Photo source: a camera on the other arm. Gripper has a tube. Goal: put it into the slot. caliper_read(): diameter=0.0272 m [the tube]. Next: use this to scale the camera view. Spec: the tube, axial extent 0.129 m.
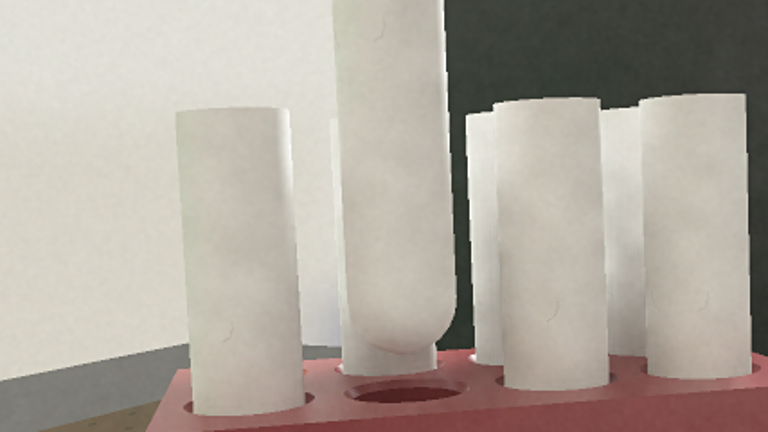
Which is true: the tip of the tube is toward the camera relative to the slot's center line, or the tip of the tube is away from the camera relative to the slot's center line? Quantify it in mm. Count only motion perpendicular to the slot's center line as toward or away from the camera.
Can't tell exactly from this view: somewhere between 12.0 mm toward and 1.0 mm toward. A closer look or another angle would help.
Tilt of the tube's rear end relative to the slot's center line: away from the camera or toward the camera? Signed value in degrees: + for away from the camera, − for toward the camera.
0.1
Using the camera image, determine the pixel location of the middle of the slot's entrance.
(406, 390)
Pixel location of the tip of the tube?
(404, 352)
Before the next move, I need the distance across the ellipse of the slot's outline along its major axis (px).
110 px
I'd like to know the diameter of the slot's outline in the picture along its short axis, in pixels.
21 px
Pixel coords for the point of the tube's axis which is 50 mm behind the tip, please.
(394, 151)
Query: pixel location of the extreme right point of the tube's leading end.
(415, 352)
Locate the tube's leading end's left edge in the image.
(393, 353)
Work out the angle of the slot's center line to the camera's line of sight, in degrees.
79.4°
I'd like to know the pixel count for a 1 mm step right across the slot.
3.9
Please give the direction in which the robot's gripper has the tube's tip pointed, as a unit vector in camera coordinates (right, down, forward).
[0.04, 1.00, 0.08]
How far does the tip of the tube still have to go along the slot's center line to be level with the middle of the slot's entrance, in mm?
10.2 mm
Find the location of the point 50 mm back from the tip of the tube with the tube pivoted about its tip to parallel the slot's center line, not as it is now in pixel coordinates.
(394, 151)
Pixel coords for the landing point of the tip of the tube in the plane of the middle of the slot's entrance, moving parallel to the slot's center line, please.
(406, 392)
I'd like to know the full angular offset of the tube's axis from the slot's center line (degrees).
0.1°
